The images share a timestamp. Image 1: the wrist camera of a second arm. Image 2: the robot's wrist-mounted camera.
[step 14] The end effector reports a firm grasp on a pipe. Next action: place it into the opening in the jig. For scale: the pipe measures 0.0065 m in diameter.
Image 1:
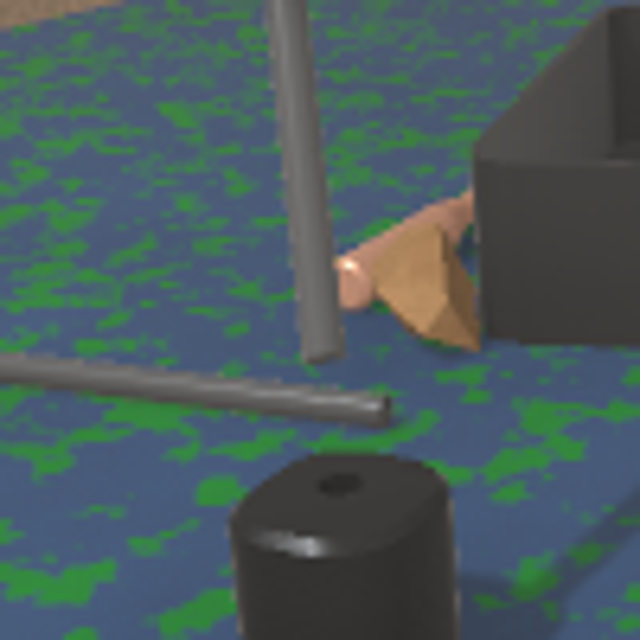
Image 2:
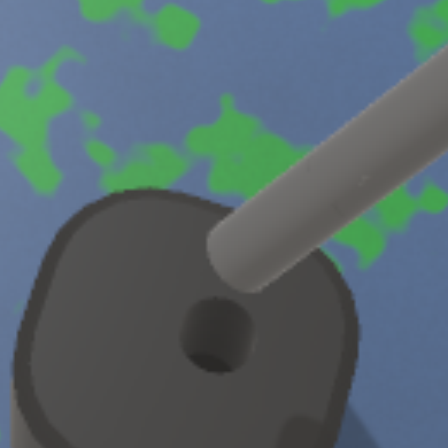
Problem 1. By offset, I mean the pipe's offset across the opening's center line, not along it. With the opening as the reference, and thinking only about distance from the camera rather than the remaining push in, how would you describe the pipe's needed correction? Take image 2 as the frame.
Closer to the camera
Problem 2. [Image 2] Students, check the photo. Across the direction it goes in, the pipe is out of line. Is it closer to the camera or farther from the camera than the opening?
Farther
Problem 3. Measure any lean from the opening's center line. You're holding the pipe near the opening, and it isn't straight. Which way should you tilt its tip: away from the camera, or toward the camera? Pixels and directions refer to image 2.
away
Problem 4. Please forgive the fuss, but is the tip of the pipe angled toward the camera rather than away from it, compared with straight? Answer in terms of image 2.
Yes
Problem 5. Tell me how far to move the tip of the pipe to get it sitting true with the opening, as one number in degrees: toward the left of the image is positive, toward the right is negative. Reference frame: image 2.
-27°
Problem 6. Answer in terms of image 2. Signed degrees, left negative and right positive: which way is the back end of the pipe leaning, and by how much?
+27°
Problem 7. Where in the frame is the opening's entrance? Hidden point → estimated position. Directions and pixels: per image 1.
[339, 484]
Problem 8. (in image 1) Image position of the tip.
[325, 358]
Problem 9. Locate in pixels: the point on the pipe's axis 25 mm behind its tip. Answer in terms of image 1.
[307, 194]
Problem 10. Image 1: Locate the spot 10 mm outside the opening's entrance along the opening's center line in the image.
[334, 421]
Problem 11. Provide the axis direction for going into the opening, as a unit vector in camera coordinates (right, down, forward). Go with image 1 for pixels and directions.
[0.04, 0.96, 0.27]
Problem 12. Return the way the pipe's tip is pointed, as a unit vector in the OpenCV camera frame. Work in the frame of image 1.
[0.15, 0.94, -0.30]
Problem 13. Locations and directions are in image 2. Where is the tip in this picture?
[237, 257]
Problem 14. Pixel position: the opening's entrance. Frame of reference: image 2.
[217, 334]
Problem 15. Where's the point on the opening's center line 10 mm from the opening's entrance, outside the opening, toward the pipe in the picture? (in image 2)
[227, 301]
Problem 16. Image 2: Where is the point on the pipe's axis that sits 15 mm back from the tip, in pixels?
[347, 174]
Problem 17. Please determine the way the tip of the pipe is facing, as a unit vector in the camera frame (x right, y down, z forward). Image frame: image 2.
[-0.53, 0.58, 0.62]
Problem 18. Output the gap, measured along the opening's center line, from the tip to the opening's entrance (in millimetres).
19.9
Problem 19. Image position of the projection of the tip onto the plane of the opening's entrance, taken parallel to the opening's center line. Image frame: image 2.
[218, 328]
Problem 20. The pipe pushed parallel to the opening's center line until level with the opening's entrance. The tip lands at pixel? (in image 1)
[335, 483]
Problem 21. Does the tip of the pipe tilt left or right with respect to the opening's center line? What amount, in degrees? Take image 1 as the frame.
1° right
